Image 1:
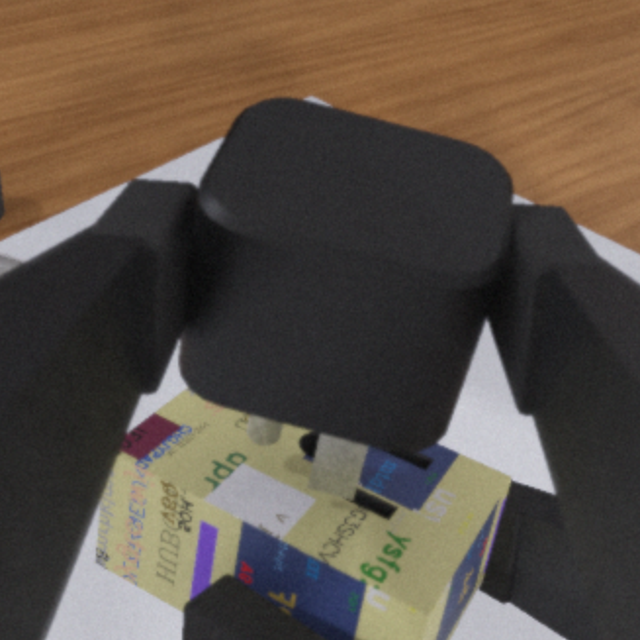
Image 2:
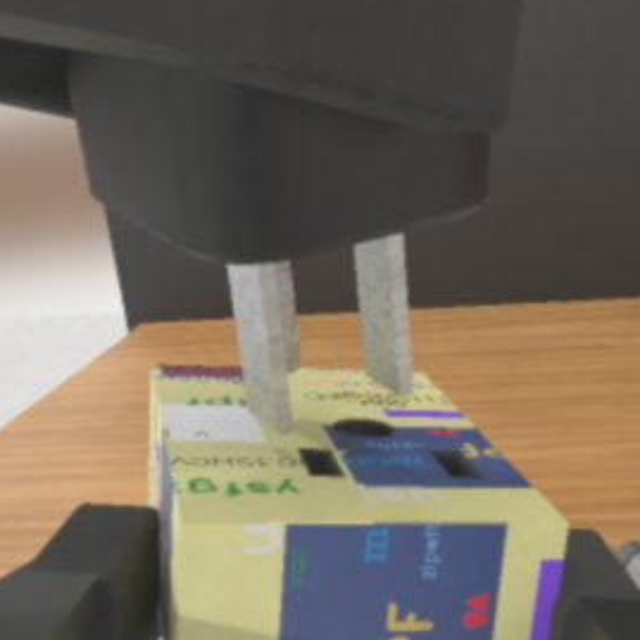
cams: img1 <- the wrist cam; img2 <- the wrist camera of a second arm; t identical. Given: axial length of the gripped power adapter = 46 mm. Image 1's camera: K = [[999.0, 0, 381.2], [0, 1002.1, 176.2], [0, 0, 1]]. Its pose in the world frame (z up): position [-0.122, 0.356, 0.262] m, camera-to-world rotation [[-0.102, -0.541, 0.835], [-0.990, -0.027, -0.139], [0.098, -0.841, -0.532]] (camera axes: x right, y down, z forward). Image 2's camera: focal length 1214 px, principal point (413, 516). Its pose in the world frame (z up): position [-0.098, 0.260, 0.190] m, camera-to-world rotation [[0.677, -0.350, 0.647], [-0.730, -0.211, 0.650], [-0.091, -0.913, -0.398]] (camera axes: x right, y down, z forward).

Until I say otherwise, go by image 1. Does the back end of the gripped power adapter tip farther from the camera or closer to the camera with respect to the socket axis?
Closer
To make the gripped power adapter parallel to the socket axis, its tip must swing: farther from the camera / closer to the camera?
Closer
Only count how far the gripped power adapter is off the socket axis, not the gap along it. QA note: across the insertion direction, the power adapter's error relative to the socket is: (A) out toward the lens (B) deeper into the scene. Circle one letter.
A
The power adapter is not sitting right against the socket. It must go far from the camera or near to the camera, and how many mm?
Far from the camera, by 3.6 mm.
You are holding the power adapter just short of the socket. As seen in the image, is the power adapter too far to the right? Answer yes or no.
No
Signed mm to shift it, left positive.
-7.6 mm
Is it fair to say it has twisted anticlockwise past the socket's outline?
Yes
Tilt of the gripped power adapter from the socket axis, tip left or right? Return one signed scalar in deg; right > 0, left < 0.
-2
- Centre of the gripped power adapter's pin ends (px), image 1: (304, 445)
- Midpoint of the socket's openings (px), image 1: (356, 461)
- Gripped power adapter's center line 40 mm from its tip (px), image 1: (356, 220)
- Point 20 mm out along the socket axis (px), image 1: (380, 343)
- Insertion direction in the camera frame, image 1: [-0.18, 0.91, 0.37]
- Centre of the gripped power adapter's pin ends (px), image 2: (306, 388)
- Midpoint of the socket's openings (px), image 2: (377, 445)
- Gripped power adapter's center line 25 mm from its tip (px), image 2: (275, 124)
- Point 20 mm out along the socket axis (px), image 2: (395, 232)
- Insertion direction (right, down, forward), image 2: [-0.09, 0.93, 0.35]
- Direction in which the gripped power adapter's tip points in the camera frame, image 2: [0.06, 0.87, 0.49]
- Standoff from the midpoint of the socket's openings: 3.8 mm
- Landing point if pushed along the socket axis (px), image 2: (303, 426)
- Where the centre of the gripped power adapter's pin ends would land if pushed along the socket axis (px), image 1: (300, 467)
